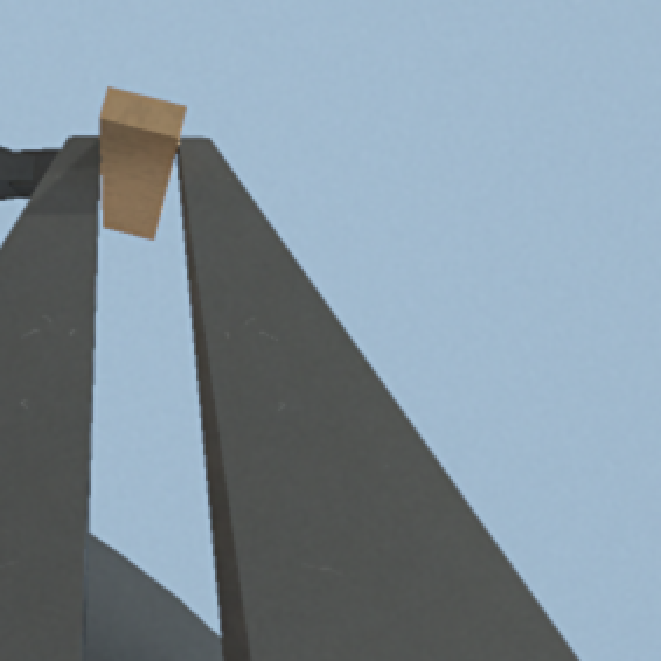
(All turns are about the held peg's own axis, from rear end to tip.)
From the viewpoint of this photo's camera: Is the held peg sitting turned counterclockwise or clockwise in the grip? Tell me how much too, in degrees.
clockwise, 14 degrees
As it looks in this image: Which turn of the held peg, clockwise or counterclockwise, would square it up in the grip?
counterclockwise
